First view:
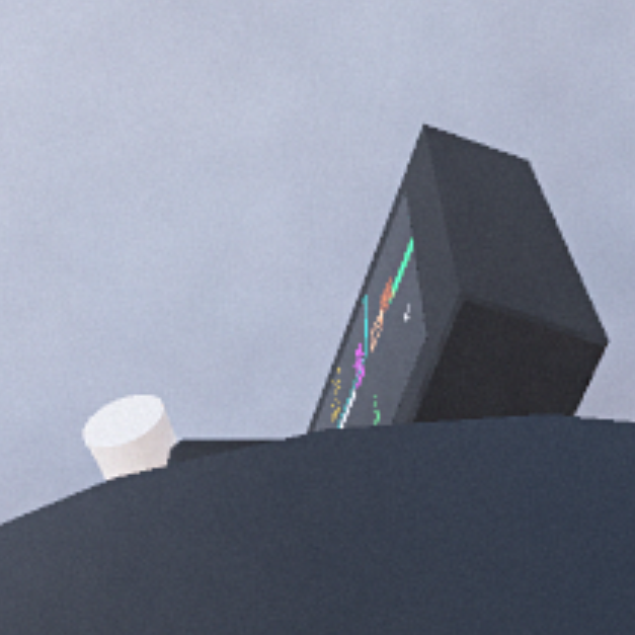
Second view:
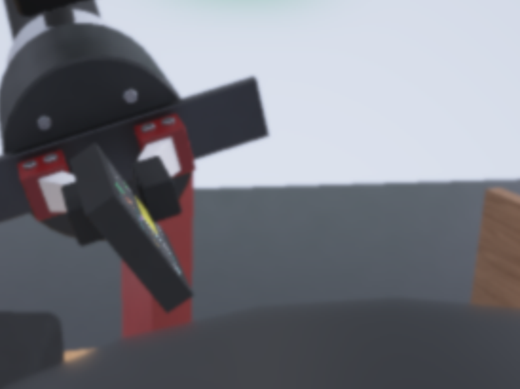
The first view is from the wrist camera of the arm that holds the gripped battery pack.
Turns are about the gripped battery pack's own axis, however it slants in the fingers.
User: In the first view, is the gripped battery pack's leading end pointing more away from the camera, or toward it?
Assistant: away

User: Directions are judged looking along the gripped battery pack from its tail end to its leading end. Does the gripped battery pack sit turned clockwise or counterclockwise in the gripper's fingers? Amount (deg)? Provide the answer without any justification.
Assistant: clockwise, 19 degrees

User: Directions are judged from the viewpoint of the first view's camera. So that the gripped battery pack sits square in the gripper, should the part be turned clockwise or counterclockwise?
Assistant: counterclockwise
